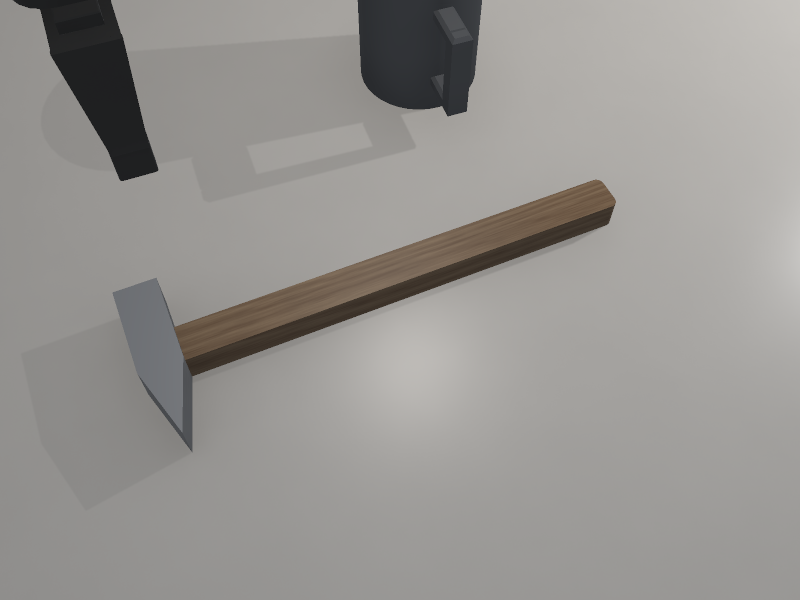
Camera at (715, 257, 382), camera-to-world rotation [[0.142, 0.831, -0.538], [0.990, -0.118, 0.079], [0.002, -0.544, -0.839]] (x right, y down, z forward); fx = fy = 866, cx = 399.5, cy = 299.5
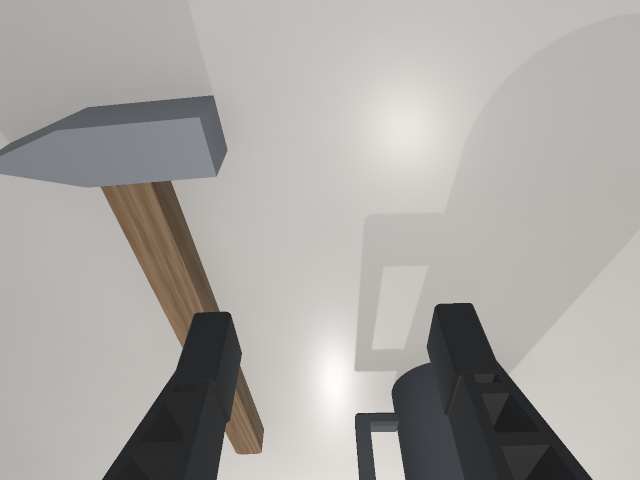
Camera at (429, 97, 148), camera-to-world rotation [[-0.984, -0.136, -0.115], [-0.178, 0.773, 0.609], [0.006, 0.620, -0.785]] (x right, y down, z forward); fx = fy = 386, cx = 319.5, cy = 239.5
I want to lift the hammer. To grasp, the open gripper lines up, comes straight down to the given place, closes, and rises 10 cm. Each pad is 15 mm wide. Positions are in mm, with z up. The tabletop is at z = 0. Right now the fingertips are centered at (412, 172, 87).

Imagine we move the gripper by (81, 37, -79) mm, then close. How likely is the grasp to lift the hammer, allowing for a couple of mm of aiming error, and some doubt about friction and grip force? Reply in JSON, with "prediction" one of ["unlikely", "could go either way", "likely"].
{"prediction": "likely"}

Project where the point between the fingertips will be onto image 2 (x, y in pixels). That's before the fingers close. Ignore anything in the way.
(131, 219)

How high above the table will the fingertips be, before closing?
8 mm

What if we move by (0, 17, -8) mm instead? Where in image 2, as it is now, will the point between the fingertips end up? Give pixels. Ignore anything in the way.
(322, 344)

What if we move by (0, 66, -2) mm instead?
(296, 442)
